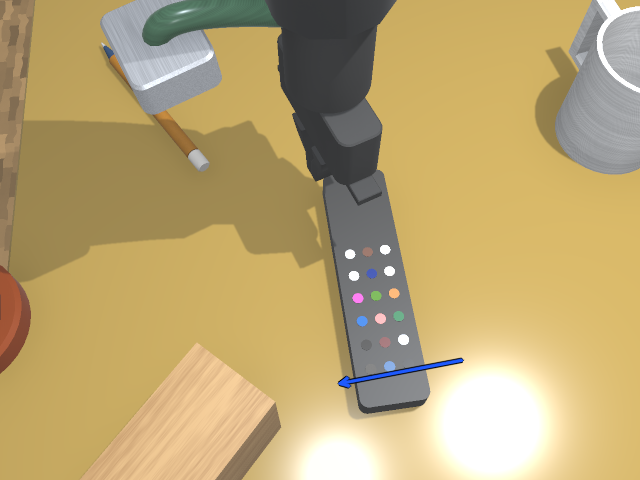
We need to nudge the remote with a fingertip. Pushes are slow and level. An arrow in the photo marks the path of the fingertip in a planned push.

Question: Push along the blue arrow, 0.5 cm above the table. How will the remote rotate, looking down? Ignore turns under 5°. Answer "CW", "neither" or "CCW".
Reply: CW
